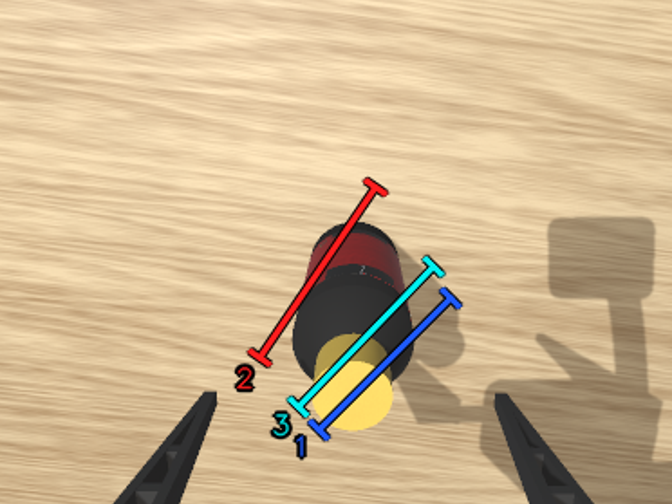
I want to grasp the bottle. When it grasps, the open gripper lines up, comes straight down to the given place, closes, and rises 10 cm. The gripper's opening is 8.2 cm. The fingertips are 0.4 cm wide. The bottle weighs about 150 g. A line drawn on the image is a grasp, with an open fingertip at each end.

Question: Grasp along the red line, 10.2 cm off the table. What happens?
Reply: The fingers miss it, and close on air.
